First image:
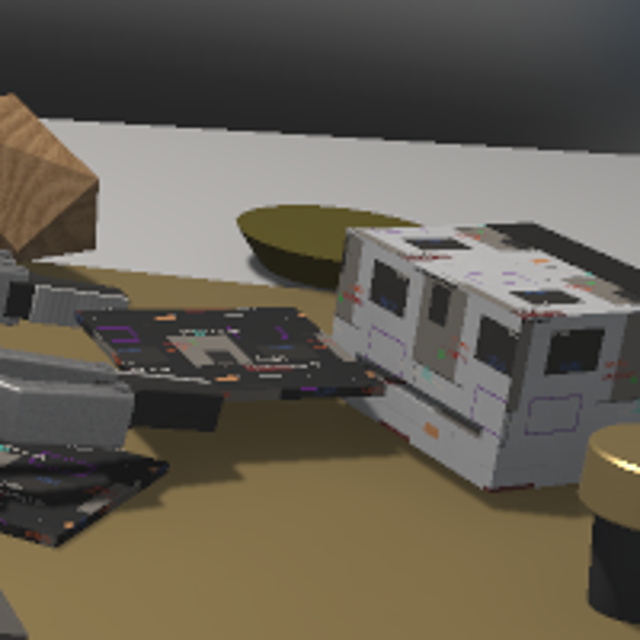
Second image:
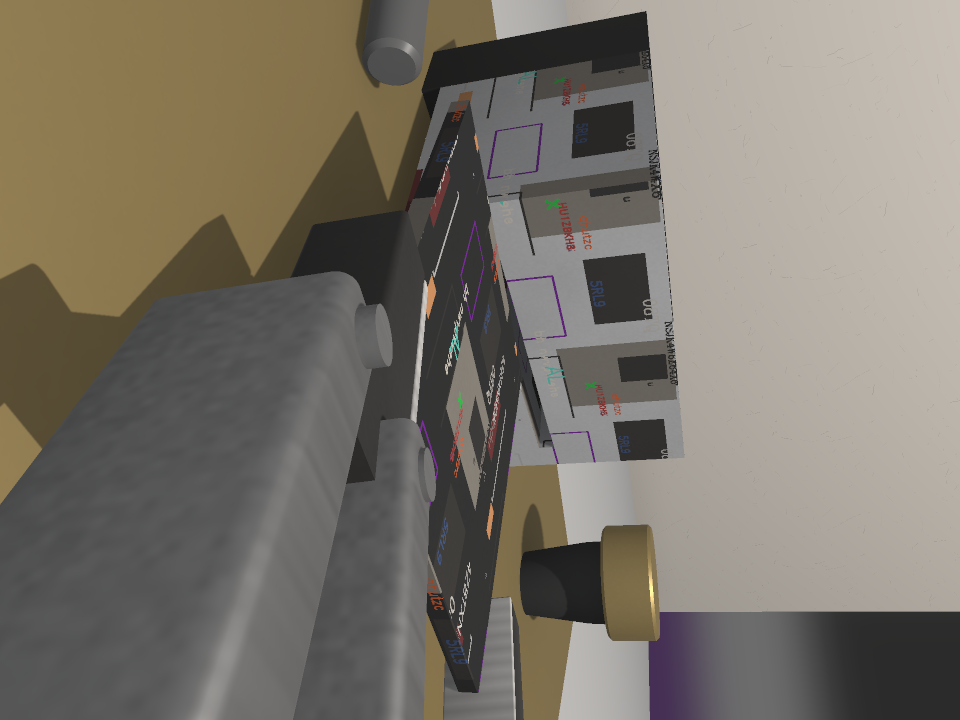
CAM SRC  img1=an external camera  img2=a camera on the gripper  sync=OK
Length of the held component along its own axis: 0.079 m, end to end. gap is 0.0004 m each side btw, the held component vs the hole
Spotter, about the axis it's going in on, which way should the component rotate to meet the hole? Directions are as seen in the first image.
Counterclockwise
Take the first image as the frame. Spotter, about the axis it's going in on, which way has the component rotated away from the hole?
Clockwise
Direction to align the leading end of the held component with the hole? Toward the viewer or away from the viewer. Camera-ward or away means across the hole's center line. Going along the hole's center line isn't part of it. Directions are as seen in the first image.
Toward
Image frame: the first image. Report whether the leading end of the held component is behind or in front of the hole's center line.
Behind
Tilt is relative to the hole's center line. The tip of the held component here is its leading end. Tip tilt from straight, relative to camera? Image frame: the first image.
6° toward the camera.
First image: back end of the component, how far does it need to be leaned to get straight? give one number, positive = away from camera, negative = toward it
-6°
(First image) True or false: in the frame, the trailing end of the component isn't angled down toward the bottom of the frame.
True
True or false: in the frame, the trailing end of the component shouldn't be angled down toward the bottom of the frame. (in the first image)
False
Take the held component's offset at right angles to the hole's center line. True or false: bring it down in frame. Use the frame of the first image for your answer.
True
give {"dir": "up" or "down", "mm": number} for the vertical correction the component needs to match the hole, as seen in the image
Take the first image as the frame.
{"dir": "down", "mm": 15.7}
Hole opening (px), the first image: (415, 394)
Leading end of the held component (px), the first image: (338, 349)
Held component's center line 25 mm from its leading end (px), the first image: (269, 351)
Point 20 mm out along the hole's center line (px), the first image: (362, 398)
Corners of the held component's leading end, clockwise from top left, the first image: (295, 307), (387, 385), (385, 396), (294, 317)
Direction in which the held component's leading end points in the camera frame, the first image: [0.91, -0.10, 0.41]
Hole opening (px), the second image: (522, 365)
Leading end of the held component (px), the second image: (491, 255)
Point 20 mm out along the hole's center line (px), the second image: (516, 427)
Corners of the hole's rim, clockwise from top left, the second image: (481, 262), (500, 259), (553, 447), (538, 447)
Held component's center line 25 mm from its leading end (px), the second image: (475, 328)
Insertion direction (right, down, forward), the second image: [0.11, -0.73, 0.67]
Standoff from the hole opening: 3.9 mm
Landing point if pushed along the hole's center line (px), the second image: (492, 244)
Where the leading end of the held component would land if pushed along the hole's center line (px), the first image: (348, 349)
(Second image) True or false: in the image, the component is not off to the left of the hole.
False
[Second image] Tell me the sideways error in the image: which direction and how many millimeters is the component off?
Left, 10.3 mm
